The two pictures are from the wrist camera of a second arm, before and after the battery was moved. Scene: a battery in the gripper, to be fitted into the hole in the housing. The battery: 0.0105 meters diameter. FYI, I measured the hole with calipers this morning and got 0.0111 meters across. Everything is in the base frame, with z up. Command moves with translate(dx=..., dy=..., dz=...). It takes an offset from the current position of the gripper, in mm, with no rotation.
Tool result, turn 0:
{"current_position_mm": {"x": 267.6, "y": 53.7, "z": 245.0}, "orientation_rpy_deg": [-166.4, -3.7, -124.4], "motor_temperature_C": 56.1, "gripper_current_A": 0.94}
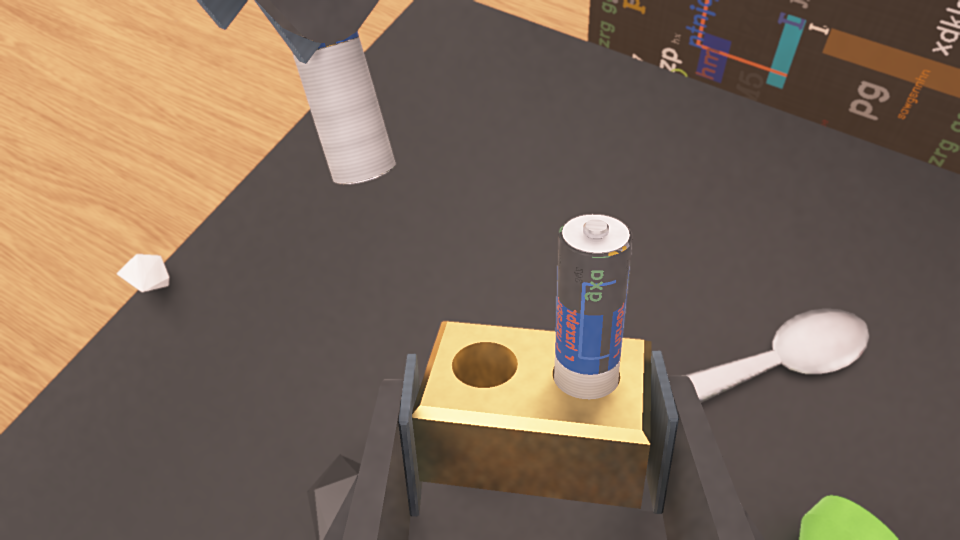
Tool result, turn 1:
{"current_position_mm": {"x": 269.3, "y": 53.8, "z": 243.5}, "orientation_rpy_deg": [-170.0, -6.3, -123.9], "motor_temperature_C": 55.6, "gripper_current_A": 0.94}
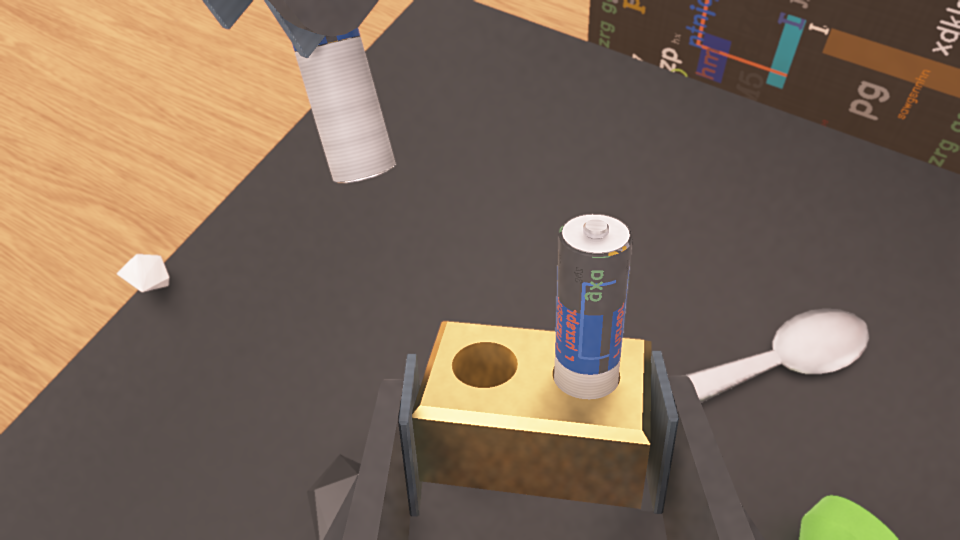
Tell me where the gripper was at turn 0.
{"x": 267.6, "y": 53.7, "z": 245.0}
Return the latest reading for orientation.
[-170.0, -6.3, -123.9]
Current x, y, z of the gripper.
{"x": 269.3, "y": 53.8, "z": 243.5}
